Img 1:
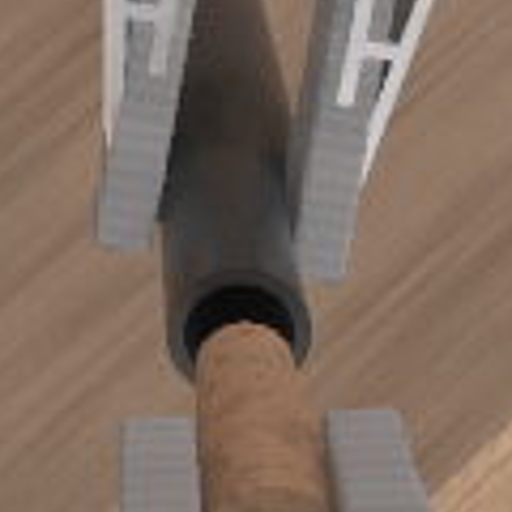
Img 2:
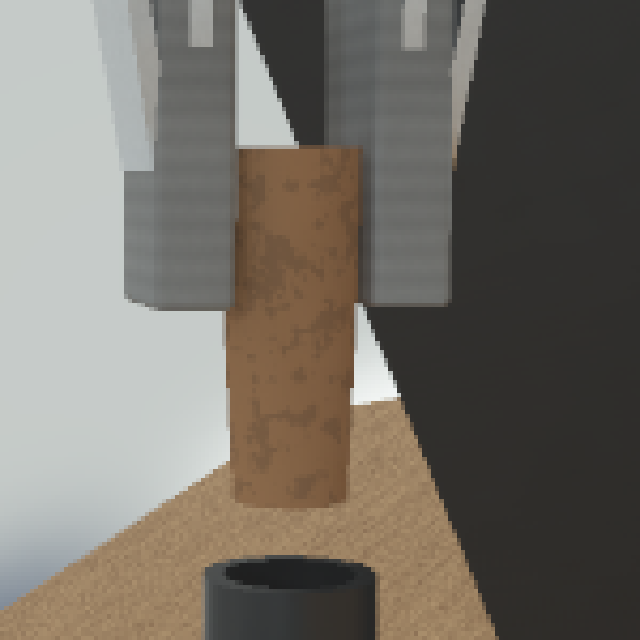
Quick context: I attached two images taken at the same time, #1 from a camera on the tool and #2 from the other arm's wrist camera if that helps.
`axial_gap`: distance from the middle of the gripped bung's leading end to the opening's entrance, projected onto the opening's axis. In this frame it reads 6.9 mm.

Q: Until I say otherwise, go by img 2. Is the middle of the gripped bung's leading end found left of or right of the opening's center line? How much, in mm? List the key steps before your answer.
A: Leading end at (289, 498), opening at (290, 573)
Gap along the axis ≈ 6.9 mm
Pushed straight in, it lands at (289, 573)
Its miss has a component of 0.8 px left
Scale that way ≈ 11.0 px/mm
Offset = 0.8 / 11.0 = 0.1 mm
Final answer: 0.1 mm left
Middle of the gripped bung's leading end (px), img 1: (244, 366)
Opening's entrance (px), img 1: (239, 334)
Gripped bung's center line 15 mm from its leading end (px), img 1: (255, 444)
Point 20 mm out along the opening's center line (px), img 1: (253, 432)
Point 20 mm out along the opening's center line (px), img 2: (291, 355)
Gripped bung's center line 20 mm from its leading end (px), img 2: (290, 278)
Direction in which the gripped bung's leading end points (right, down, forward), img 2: [0.00, 1.00, 0.09]
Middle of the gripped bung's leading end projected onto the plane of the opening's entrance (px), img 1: (239, 334)
